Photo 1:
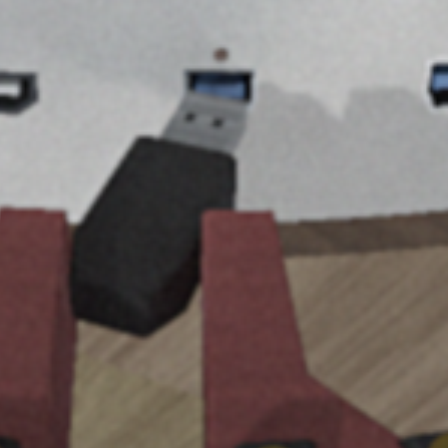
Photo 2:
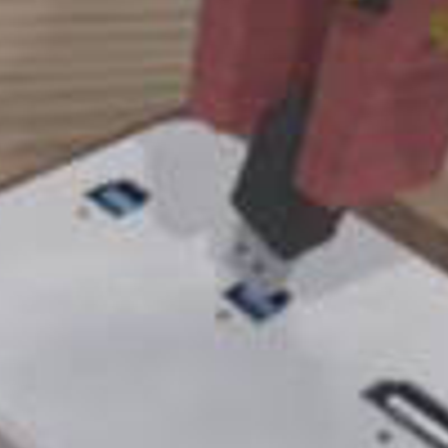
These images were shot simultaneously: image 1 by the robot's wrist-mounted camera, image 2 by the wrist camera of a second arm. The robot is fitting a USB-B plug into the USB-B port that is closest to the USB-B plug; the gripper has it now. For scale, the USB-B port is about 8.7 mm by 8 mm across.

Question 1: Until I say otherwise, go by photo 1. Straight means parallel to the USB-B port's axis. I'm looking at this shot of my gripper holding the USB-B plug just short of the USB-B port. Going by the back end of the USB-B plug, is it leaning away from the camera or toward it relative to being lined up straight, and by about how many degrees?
Toward the camera, 2°
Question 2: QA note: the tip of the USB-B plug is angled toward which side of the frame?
Right
